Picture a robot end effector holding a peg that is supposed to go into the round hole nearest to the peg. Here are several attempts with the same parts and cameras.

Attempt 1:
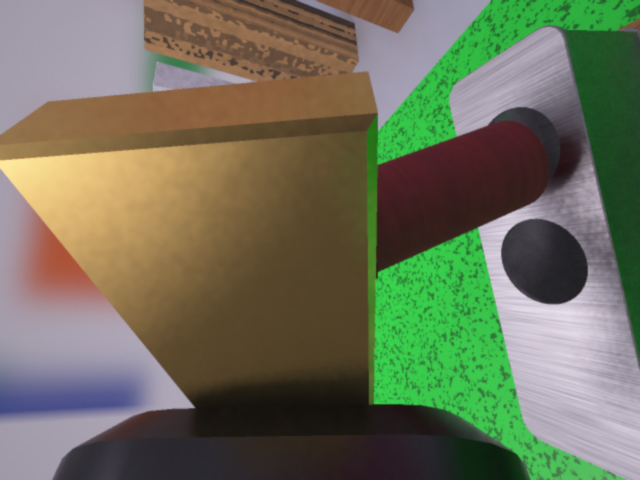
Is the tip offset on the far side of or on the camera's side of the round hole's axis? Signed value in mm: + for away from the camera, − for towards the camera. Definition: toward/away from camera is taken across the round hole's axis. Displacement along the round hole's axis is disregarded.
-5.9
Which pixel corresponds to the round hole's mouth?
(514, 153)
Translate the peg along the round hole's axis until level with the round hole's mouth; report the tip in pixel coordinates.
(531, 160)

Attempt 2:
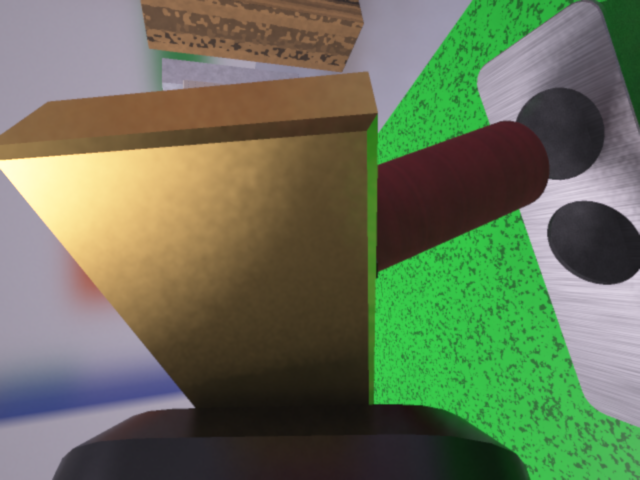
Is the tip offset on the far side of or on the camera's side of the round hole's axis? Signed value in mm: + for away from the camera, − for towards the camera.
1.7
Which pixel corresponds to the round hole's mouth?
(554, 136)
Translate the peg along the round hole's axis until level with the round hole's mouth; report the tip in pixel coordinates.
(553, 147)

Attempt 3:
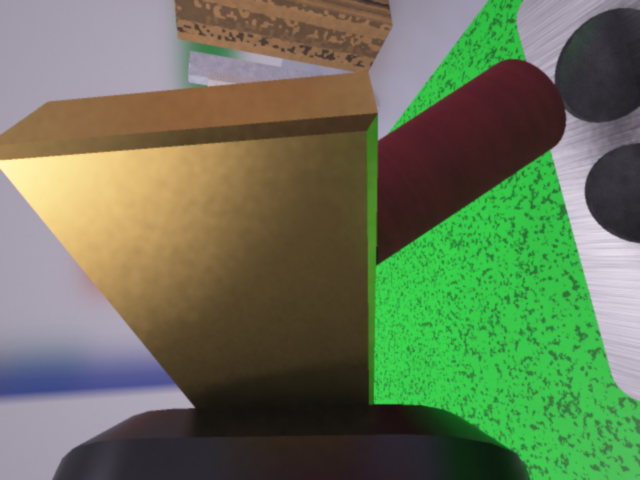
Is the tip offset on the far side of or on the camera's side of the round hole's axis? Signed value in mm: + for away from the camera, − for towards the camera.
2.3
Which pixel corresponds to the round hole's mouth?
(603, 69)
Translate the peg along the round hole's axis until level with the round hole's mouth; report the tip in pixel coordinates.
(596, 90)

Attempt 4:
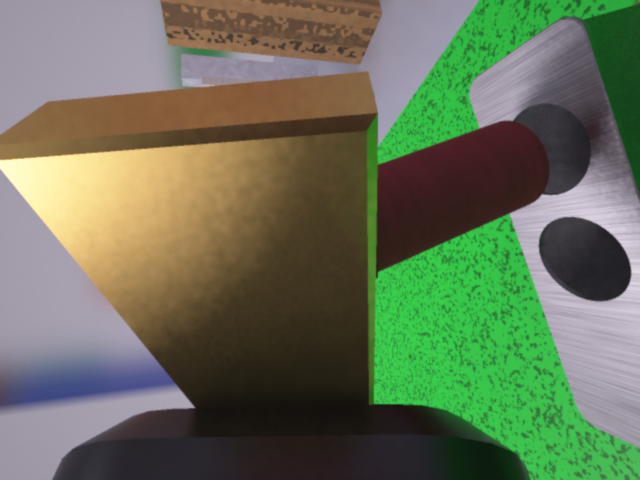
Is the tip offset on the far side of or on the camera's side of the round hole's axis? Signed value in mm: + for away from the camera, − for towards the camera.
0.0
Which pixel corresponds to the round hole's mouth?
(543, 151)
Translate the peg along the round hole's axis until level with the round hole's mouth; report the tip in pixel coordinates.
(543, 151)

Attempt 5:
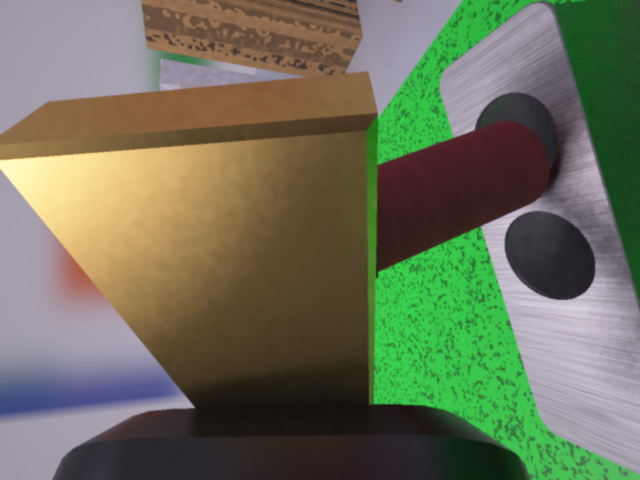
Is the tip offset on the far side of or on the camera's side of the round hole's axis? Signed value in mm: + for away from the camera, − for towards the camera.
0.0
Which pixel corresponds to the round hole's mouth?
(510, 142)
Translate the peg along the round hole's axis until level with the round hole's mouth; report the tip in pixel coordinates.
(516, 162)

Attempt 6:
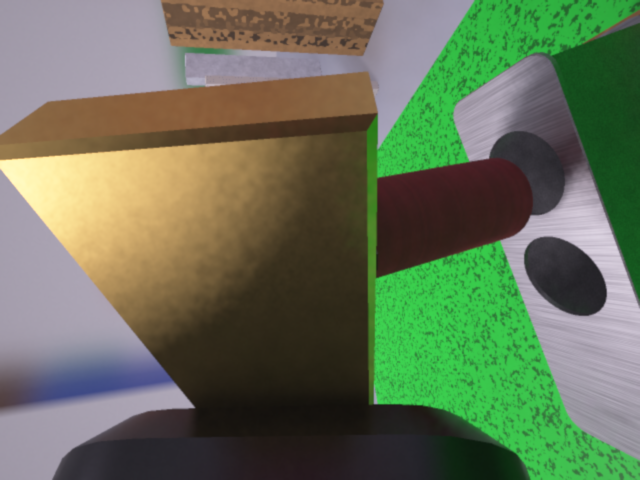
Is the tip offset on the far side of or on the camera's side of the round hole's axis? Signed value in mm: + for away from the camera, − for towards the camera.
3.4
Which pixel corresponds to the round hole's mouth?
(522, 174)
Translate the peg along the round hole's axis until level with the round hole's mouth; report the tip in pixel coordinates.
(520, 186)
